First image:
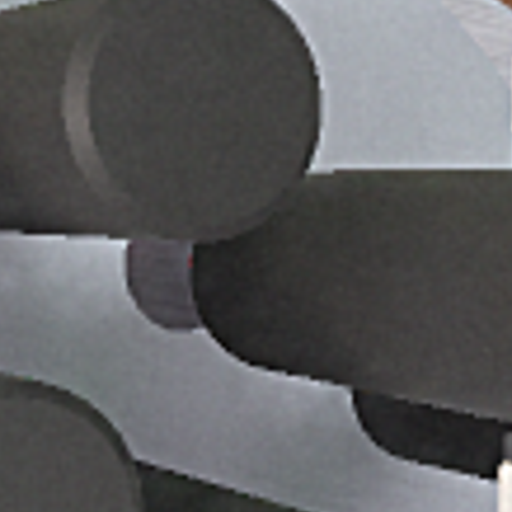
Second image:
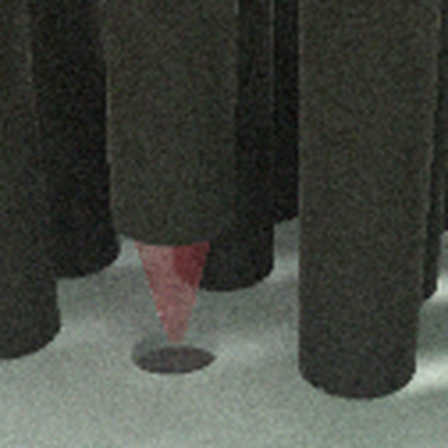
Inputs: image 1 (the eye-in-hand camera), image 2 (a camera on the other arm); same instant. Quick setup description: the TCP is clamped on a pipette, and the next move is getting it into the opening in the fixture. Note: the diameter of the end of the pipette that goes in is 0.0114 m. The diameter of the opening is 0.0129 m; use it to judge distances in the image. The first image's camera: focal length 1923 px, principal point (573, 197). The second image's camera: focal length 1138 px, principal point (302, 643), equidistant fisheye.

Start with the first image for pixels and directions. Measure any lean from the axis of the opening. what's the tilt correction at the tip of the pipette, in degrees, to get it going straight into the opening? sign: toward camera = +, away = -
+2.0°

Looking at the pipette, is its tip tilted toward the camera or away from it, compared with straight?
away

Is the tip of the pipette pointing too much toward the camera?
No
